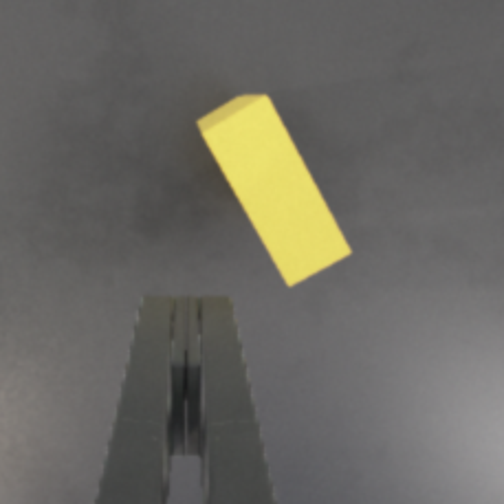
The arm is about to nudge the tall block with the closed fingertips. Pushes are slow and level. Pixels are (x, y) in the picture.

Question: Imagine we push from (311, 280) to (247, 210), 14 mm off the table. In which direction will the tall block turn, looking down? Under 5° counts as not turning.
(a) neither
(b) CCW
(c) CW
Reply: c
